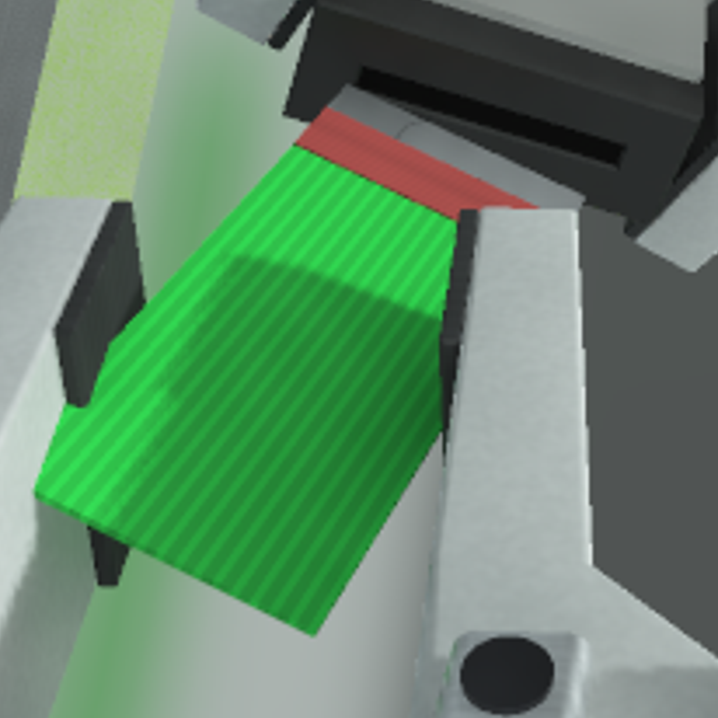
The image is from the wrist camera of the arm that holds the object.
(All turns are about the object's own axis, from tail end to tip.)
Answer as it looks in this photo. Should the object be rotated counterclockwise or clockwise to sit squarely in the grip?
counterclockwise
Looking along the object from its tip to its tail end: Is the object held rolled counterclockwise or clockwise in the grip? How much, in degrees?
17° counterclockwise
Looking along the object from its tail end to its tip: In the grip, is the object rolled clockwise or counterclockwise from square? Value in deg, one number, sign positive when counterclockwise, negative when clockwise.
-17
